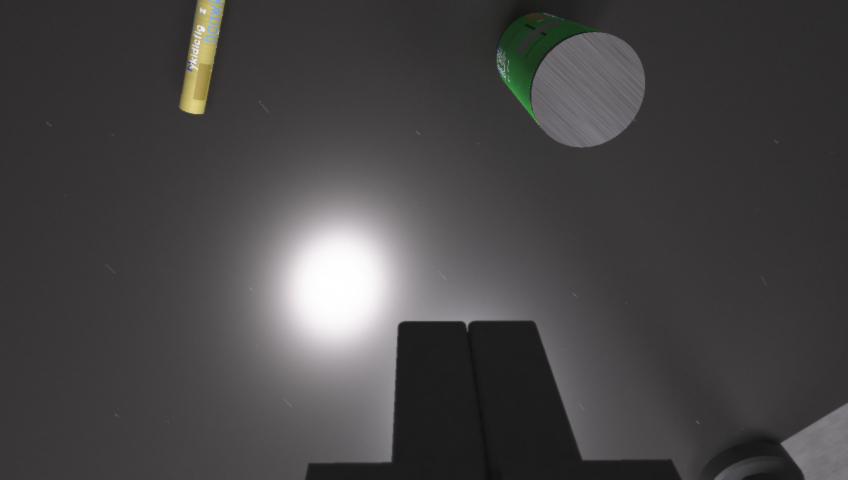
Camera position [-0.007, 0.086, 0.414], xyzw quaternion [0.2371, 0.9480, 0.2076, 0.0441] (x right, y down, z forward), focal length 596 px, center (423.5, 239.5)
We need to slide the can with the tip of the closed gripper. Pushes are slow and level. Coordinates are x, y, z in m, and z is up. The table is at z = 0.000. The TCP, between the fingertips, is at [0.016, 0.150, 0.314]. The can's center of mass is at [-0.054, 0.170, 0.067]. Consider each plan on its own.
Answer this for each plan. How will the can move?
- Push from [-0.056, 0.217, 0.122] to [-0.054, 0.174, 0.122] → It starts to tip over.
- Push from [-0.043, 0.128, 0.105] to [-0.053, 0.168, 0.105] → It starts to tip over.
